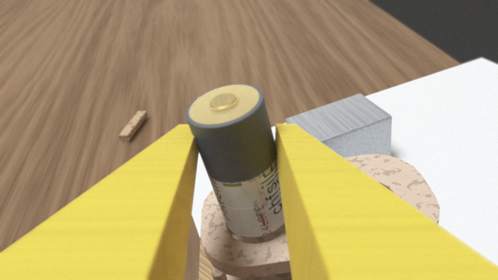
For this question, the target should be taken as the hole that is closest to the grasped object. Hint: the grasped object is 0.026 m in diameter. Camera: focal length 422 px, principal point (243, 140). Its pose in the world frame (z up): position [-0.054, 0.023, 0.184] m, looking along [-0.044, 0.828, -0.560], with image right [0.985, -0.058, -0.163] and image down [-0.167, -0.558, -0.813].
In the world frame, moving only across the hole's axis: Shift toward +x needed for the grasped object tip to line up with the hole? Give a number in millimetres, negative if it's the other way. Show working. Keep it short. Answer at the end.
Move to the right ≈ -0.3 mm, along [1.00, 0.05, 0.00]
Move away from the viewer ≈ 1.1 mm, along [-0.05, 1.00, 0.00]
x: -0.3 × 1.0 + 1.1 × -0.05 = -0.4 mm
Answer: -0.4
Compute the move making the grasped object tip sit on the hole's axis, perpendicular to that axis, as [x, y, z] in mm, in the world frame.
[-0.3, 1.1, 0.0]
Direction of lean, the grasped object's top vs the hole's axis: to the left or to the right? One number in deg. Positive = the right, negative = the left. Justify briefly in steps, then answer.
Leading end at (257, 211)
50 mm back along its center line: (223, 103)
If it were straight, that would be at (235, 100)
The difference has a component of 11.9 px to the left
At about 3.11 px/mm, that's 11.9 / 3.11 = 3.8 mm
Its top leans asin(3.8 / 50) = 4° that way, so its leading end points to the right
Answer: -4
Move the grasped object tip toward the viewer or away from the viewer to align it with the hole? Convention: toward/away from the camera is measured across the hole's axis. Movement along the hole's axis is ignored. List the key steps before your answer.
Leading end at (257, 211), hole at (258, 217)
Gap along the axis ≈ 4.2 mm
Pushed straight in, it lands at (259, 219)
Its miss has a component of 2.0 px toward the viewer
Scale that way ≈ 1.81 px/mm
Offset = 2.0 / 1.81 = 1.1 mm
Answer: away
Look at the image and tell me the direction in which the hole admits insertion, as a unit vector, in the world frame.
[0.00, 0.00, -1.00]
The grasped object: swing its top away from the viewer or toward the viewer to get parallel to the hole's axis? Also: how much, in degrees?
0°
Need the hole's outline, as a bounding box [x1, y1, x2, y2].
[225, 195, 291, 243]
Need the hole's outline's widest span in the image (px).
67 px
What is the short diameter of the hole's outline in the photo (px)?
48 px
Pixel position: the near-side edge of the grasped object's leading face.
(262, 236)
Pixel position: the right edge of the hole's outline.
(290, 211)
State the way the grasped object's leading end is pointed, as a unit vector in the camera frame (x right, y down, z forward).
[0.24, 0.79, 0.56]
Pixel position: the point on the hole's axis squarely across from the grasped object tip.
(256, 210)
